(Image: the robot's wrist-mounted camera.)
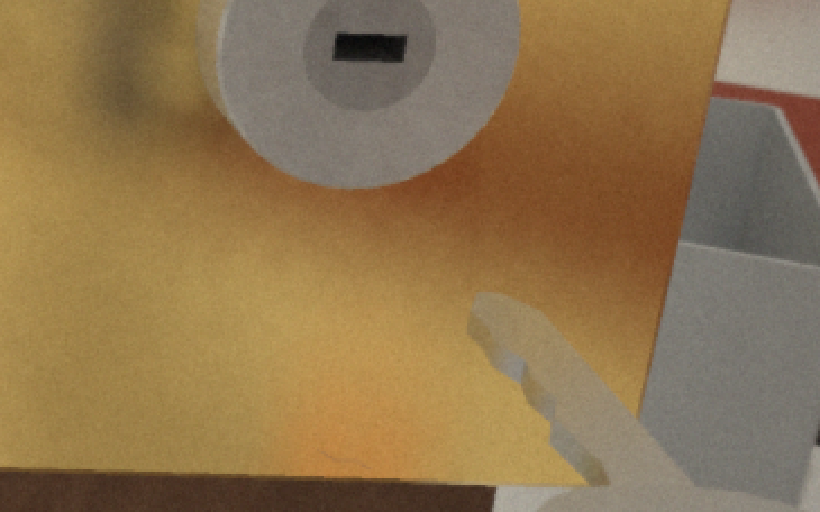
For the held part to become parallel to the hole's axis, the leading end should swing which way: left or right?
left

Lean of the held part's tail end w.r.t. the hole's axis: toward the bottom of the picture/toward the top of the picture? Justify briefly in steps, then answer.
Leading end at [486, 303]
20 mm back along its center line: [602, 446]
If it were straight, that would be at [617, 429]
The difference has a component of 17.4 px toward the bottom of the picture
At about 12.9 px/mm, that's 17.4 / 12.9 = 1.3 mm
Its tail end leans asin(1.3 / 20) = 4° that way, so its leading end points toward the top of the picture
So: down

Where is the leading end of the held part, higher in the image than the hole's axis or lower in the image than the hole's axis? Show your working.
Leading end at [486, 303], hole at [369, 47]
Gap along the axis ≈ 13.9 mm
Pushed straight in, it lands at [420, 240]
Its miss has a component of 193.6 px toward the bottom of the picture
Scale that way ≈ 10.19 px/mm
Offset = 193.6 / 10.19 = 19.0 mm
So: lower

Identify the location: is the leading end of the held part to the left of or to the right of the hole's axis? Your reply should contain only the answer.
right
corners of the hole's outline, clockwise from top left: [335, 32], [407, 34], [403, 62], [332, 60]
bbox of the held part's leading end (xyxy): [473, 292, 499, 315]
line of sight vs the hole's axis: 25 degrees
